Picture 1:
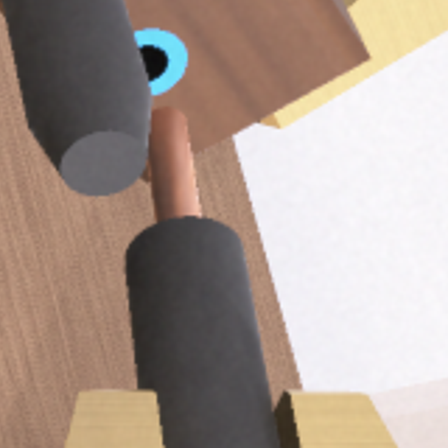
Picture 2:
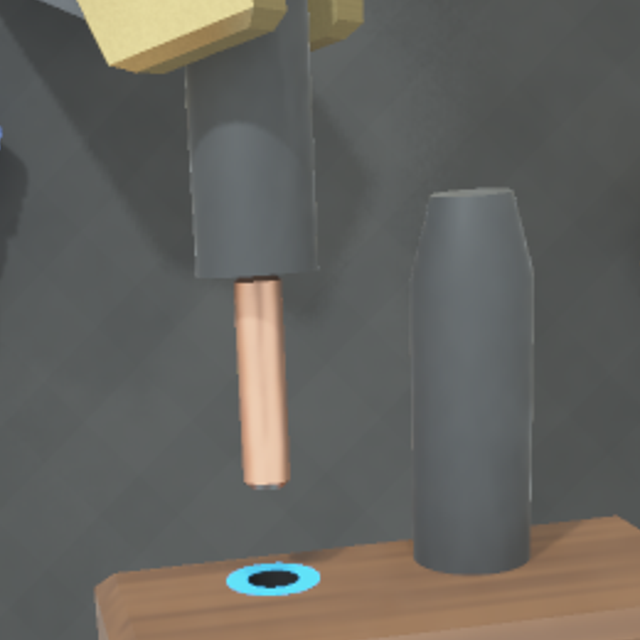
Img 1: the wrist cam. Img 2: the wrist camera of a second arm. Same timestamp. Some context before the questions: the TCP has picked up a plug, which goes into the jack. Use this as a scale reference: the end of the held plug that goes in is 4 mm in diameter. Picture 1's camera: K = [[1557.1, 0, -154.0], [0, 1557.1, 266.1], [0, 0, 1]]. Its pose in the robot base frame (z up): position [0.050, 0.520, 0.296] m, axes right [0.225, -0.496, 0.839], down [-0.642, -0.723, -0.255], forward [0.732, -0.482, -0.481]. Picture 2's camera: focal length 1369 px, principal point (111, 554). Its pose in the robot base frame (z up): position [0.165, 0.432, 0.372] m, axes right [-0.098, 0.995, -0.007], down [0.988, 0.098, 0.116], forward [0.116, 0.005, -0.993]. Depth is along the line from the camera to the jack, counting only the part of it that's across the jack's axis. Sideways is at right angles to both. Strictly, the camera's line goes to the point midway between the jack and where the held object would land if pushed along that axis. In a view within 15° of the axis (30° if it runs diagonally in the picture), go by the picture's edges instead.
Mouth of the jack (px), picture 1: (144, 64)
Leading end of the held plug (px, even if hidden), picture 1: (163, 119)
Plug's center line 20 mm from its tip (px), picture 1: (186, 275)
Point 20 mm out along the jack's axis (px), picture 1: (186, 200)
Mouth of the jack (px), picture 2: (273, 579)
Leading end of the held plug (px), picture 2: (267, 486)
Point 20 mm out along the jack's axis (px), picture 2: (262, 354)
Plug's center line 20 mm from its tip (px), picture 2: (255, 249)
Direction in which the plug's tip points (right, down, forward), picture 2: [0.07, 0.97, 0.22]
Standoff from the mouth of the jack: 8.5 mm
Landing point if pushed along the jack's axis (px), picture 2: (271, 579)
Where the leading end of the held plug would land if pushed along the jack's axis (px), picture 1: (146, 64)

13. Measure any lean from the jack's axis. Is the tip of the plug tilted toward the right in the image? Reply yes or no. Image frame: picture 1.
yes

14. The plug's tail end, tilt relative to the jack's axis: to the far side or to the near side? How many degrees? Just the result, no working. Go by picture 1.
0.5° to the far side
